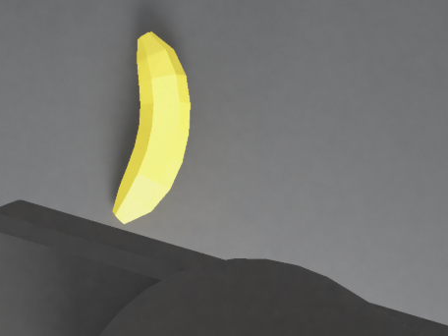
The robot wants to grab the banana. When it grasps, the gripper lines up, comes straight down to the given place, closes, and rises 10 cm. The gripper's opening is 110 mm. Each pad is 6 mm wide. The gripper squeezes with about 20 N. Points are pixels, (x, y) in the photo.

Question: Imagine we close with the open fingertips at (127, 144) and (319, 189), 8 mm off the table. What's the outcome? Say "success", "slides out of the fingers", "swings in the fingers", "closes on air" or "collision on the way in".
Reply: success
